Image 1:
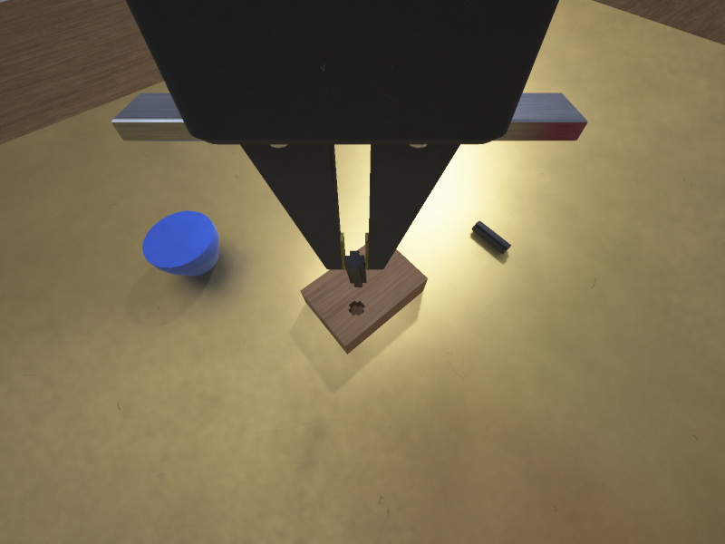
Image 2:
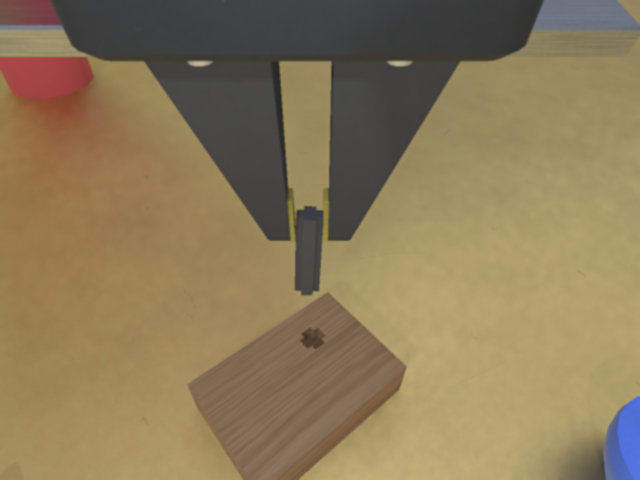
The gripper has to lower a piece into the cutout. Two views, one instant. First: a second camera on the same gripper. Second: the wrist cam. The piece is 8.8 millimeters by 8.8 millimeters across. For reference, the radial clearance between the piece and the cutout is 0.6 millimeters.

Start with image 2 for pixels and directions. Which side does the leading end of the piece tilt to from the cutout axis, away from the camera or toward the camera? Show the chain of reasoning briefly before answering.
If it were straight, the piece would be seen about 39° from end-on
It's seen about 50° from end-on
Its top leans 50 - 39 = 11° away from the camera, so its leading end points toward the camera
Answer: toward

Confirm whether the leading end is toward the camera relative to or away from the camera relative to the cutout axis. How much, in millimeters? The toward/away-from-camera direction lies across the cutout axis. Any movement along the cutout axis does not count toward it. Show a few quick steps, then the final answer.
Image 2: leading end at (306, 287), cutout at (312, 338)
Image 1: leading end at (358, 279), cutout at (356, 308)
Let g be the gap along the axis, d the offset away from image 2's camera, and s the offset to the right in image 2
s ≈ -2.5 mm
In image 2 it looks 17.7 mm out along the axis: 0.53 g + 0.84 d + 0.01 s = 17.7
In image 1 it looks 15.2 mm out along the axis: 0.37 g - 0.92 d + 0.09 s = 15.2
Solving: g = 36.7 mm, d = -2.0 mm
Answer: 2.0 mm toward

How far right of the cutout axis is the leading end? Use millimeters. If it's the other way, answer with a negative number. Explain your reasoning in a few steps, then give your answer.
Leading end at (306, 287), cutout at (312, 338)
Gap along the axis ≈ 36.5 mm
Pushed straight in, it lands at (307, 342)
Its miss has a component of 5.9 px left
Scale that way ≈ 2.38 px/mm
Offset = 5.9 / 2.38 = 2.5 mm
Answer: -2.5
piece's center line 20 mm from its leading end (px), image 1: (356, 267)
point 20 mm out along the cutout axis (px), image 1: (355, 295)
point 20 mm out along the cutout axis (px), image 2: (313, 309)
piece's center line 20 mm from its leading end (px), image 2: (308, 241)
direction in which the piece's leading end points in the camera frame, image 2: [-0.05, 0.83, 0.56]
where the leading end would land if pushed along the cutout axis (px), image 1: (360, 305)
